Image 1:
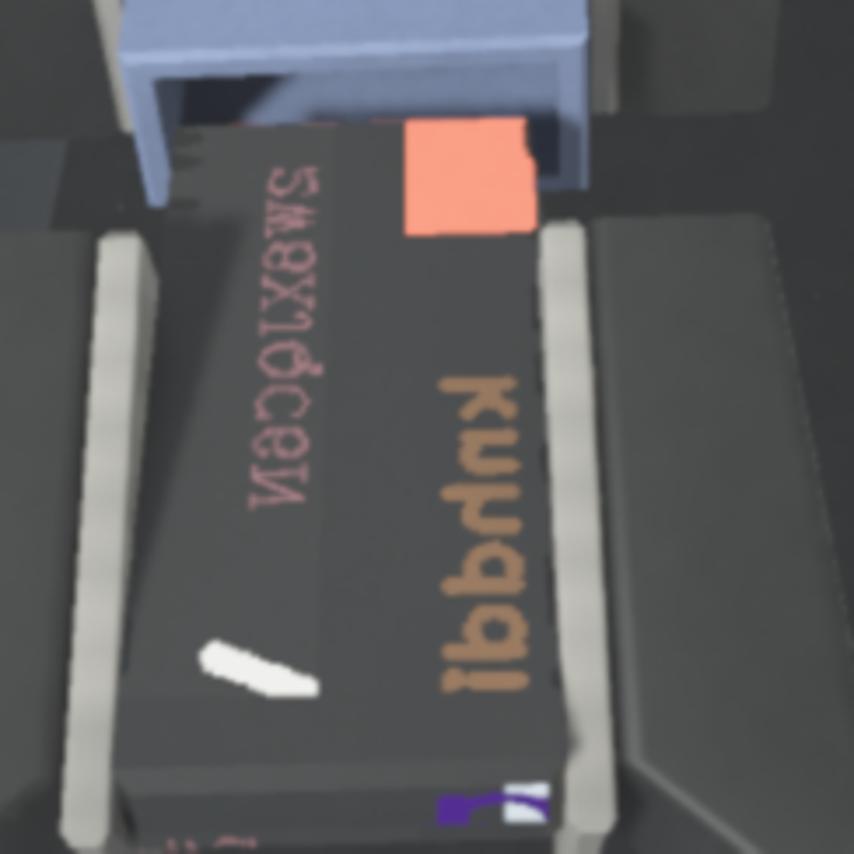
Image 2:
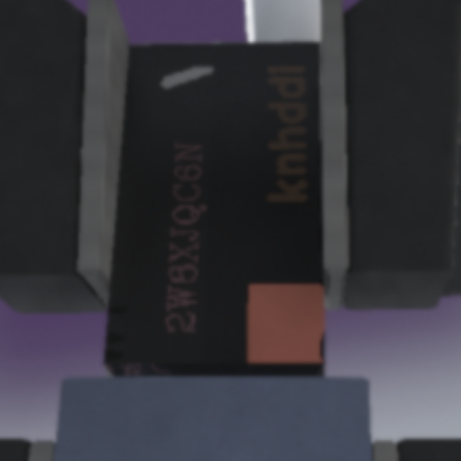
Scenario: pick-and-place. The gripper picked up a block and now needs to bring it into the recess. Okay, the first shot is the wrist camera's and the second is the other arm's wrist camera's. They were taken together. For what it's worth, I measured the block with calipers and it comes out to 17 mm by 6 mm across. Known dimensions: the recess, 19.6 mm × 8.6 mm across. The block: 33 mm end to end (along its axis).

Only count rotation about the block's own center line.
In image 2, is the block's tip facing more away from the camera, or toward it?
toward
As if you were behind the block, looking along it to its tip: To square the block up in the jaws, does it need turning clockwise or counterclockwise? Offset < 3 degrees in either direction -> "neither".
neither
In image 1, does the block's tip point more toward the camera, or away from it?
away
